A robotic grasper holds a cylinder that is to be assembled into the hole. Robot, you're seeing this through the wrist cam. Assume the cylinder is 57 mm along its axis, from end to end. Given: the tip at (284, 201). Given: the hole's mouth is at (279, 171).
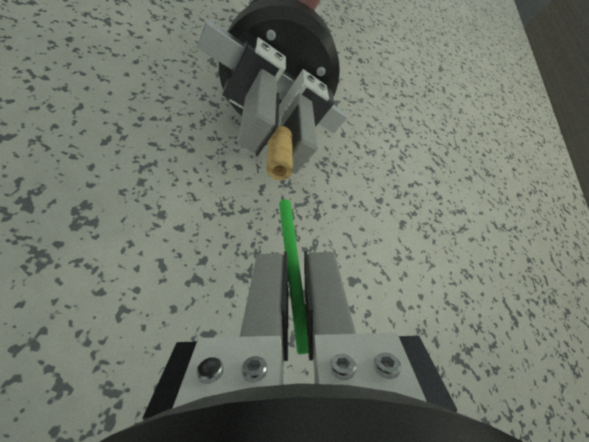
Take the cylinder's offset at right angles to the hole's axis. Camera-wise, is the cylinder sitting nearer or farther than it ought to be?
farther
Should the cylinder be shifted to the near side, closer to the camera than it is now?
Yes
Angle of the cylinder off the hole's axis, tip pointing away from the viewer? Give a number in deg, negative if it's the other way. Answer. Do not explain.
-14
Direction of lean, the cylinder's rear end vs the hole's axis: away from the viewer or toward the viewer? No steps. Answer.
Away
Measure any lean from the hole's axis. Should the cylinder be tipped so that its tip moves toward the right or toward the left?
Its tip should move toward the right.
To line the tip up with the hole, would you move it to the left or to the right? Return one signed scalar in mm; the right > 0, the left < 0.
-2
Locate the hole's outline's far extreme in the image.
(279, 176)
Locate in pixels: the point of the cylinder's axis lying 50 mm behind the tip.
(301, 329)
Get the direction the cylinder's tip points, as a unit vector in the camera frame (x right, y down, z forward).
[-0.13, -0.89, 0.43]
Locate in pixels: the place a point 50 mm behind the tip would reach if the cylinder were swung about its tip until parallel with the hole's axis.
(284, 321)
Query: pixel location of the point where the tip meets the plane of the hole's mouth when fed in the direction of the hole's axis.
(284, 185)
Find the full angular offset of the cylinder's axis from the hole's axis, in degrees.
16 degrees
